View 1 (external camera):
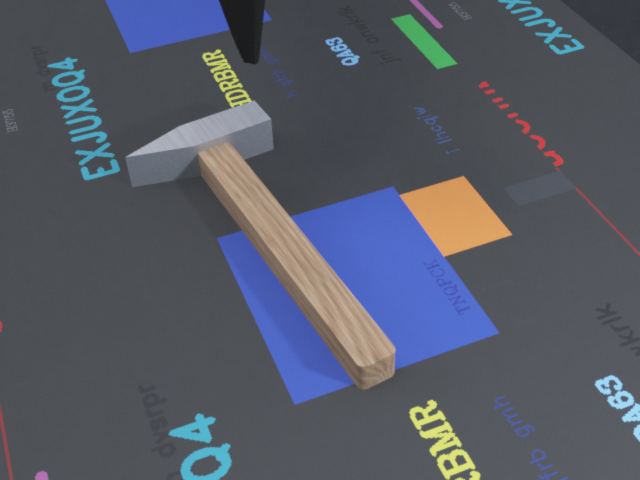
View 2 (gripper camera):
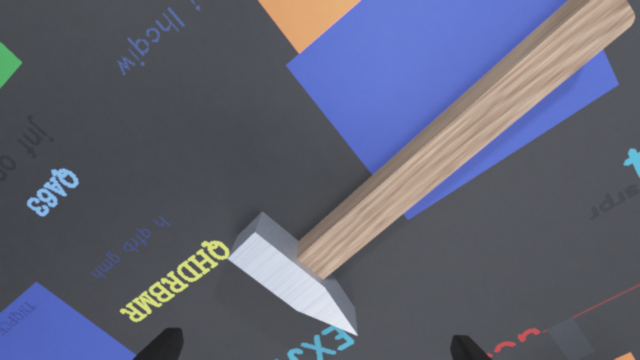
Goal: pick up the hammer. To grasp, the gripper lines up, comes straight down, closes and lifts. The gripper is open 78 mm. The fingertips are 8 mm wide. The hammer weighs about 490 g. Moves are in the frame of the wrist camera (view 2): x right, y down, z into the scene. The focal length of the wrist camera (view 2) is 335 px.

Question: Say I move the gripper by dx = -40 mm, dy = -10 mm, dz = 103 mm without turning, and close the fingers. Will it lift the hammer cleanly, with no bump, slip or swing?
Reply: No.

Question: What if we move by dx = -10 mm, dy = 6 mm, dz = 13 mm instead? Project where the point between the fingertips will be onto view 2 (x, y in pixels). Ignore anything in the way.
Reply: (287, 338)

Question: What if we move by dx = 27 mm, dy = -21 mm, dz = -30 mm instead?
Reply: (447, 304)
